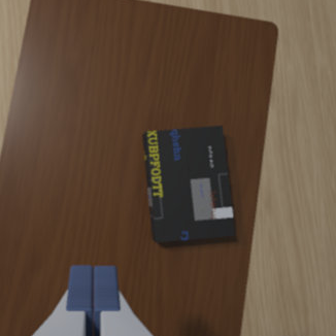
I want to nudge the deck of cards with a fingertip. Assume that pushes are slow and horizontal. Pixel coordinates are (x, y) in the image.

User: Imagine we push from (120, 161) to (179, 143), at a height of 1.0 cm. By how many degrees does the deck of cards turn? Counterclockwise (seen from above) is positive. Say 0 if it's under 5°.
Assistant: -33
